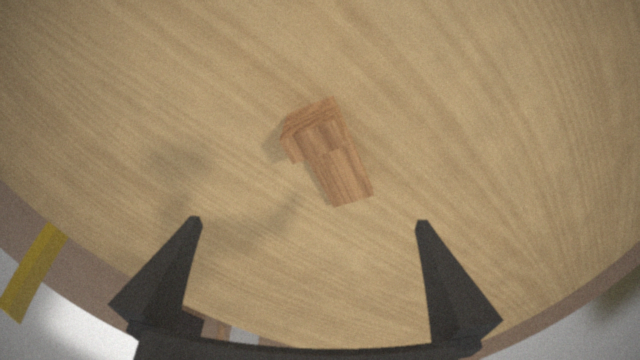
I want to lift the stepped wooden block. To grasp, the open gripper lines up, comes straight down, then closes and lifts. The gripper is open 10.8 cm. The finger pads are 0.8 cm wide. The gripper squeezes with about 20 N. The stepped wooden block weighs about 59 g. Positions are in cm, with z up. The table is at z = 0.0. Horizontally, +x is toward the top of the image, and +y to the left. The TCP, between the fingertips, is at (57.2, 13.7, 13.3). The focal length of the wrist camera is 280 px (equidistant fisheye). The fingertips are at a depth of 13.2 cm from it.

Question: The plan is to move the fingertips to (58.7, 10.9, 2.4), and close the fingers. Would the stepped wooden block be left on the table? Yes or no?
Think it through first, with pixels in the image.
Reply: Open fingertips: (281, 104) and (419, 107)
Their height above the table: 2.4 cm
Way in: clear.
The fingers overlap it by 2.4 cm from their tips.
They only catch its edge, so the first finger pushes it aside.
Answer: Yes
